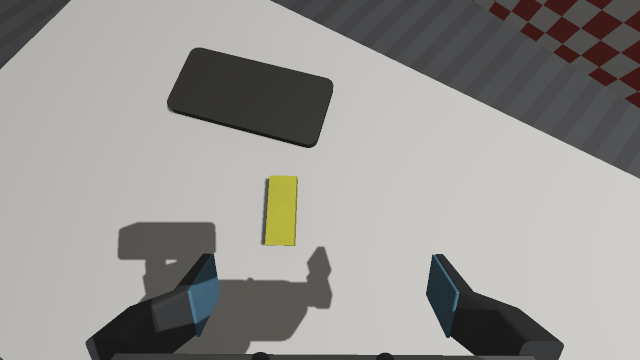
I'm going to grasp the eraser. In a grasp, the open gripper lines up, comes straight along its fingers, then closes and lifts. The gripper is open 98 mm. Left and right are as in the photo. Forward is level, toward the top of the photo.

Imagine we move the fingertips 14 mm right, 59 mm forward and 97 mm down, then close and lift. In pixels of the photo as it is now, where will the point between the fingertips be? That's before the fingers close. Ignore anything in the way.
(338, 193)

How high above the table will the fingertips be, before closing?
11 mm

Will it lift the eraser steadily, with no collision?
No.

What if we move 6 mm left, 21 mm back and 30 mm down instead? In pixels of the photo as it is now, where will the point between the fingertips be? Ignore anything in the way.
(312, 311)

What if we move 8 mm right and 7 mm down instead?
(337, 272)
